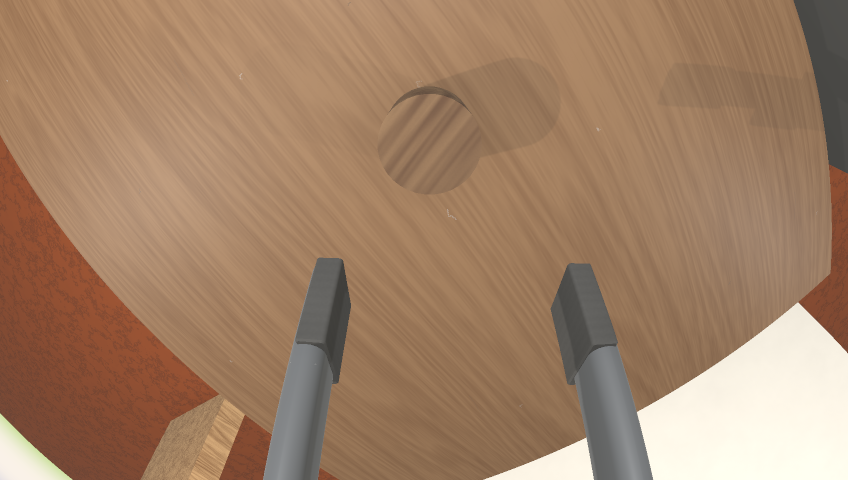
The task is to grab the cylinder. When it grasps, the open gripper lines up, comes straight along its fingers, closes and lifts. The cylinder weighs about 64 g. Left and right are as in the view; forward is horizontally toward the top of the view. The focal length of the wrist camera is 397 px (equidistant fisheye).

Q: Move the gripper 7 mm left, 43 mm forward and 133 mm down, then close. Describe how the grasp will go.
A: It's held firmly, and lifts cleanly.
